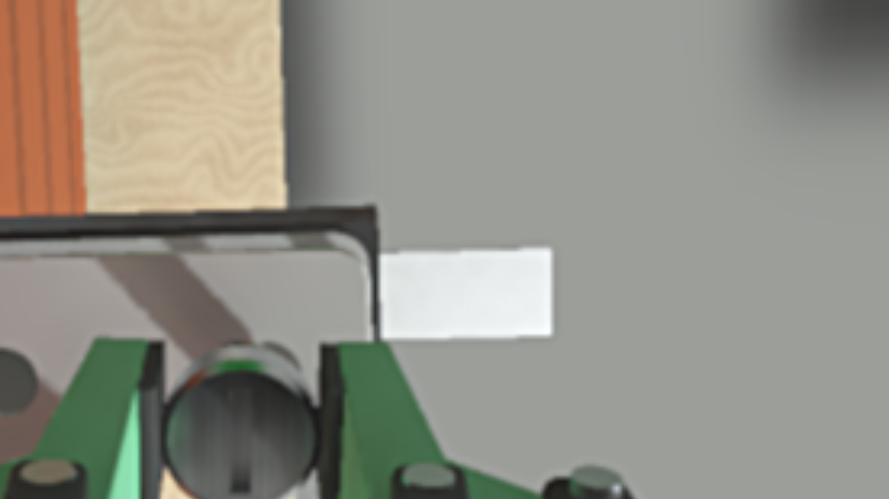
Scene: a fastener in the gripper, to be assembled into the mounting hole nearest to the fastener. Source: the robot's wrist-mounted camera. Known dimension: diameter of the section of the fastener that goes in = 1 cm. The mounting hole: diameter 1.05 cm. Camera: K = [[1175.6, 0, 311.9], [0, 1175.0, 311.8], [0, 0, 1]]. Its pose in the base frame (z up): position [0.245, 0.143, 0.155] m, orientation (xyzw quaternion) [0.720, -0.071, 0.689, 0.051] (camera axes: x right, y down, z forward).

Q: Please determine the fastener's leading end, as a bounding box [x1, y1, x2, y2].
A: [209, 340, 274, 403]
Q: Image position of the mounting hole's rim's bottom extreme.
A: (266, 410)
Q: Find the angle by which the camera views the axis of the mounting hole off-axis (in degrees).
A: 14
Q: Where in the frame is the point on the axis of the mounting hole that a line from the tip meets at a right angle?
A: (265, 379)
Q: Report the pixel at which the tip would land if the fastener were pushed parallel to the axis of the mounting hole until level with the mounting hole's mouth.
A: (243, 369)
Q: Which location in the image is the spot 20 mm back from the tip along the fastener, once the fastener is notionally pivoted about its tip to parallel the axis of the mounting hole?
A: (226, 406)
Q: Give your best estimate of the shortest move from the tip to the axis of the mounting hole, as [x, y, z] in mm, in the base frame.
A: [0.0, -1.1, 3.4]
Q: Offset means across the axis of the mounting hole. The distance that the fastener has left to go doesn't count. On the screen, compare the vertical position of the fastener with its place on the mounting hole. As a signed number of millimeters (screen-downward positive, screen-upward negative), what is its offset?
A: -1.0 mm
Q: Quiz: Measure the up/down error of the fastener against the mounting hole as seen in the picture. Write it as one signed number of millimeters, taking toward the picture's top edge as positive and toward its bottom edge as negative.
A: +1.0 mm
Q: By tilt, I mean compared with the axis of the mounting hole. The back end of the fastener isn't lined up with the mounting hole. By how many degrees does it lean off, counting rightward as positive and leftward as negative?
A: +6°
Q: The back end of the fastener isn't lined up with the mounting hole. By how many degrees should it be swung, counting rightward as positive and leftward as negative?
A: -6°
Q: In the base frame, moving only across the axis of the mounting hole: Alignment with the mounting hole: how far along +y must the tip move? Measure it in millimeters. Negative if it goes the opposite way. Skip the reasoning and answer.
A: -1.1
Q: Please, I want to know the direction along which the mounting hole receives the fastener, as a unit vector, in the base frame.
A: [1.00, 0.00, 0.00]
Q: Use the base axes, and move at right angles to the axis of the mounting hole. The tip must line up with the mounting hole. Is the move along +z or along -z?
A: +z
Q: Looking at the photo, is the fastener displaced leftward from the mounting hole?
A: Yes
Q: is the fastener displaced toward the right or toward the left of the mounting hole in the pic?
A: toward the left
